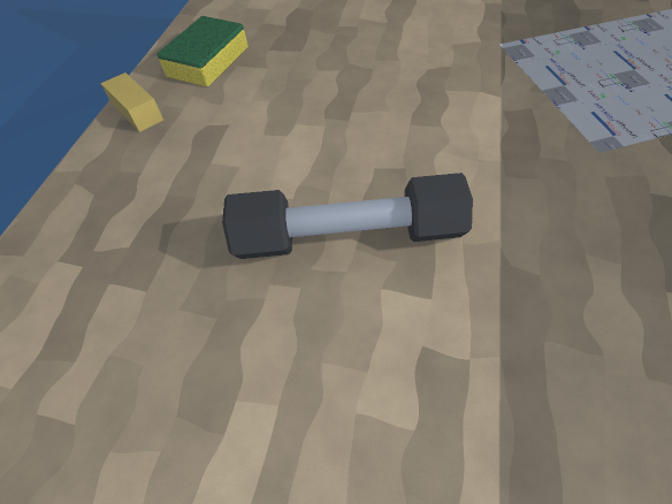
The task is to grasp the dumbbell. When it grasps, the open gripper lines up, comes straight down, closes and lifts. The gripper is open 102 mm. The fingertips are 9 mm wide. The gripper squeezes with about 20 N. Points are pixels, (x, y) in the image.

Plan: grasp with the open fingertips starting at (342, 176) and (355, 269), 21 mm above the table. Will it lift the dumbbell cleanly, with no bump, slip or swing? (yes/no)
yes
